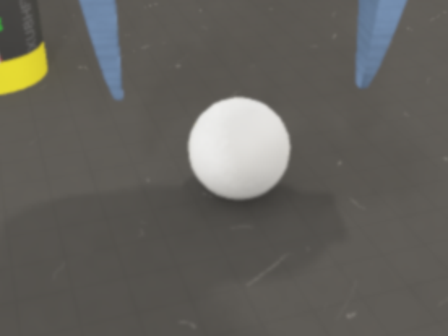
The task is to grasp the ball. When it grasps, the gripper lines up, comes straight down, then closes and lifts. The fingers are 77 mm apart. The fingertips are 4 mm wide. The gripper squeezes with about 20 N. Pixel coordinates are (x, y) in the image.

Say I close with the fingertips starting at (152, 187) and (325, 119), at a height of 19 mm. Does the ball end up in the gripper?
Yes.
